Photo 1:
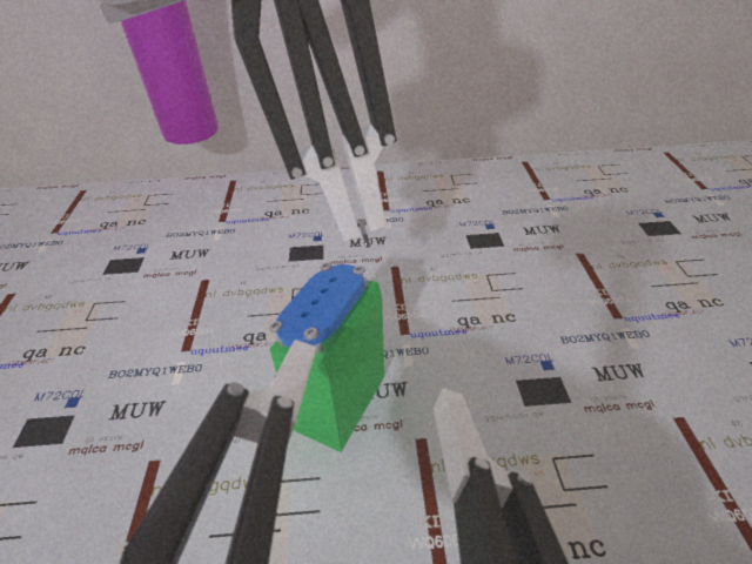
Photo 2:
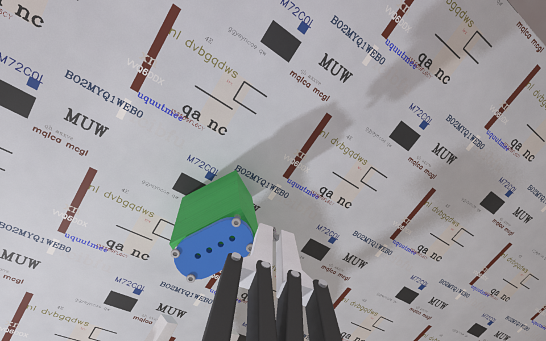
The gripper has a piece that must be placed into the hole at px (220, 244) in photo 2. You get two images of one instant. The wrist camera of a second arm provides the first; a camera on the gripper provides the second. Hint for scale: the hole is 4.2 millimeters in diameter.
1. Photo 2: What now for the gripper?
Shift the piece 35.7 mm left and 15.2 mm away from the camera. Then guide it straight in.
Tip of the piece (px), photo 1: x=368, y=246
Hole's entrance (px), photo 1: x=324, y=290
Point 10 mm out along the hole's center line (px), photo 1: x=318, y=275
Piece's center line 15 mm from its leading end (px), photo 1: x=361, y=223
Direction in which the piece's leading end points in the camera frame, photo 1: [0.24, 0.78, 0.58]
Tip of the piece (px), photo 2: x=273, y=228
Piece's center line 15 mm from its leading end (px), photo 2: x=274, y=236
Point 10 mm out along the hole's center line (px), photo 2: x=218, y=250
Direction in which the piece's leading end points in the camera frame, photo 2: [-0.05, -0.17, 0.98]
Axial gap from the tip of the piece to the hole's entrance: 1.4 mm
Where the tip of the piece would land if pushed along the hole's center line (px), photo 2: x=273, y=228
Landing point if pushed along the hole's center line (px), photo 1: x=368, y=248
